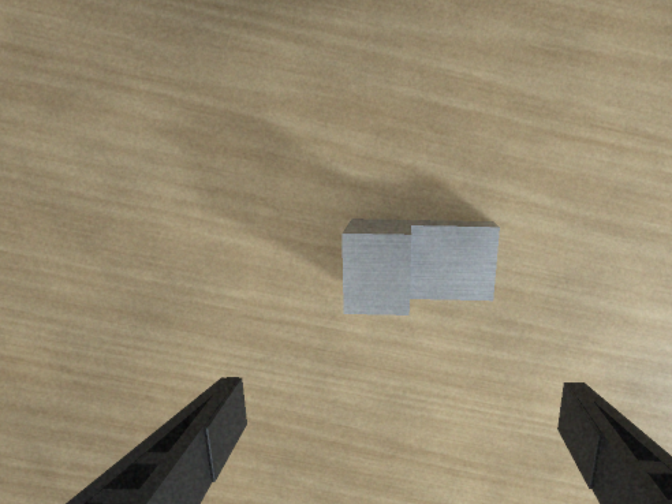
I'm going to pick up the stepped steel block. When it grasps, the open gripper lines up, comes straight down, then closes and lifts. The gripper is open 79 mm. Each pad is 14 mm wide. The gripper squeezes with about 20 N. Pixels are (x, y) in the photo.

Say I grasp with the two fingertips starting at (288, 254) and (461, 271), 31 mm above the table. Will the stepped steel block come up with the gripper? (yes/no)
yes
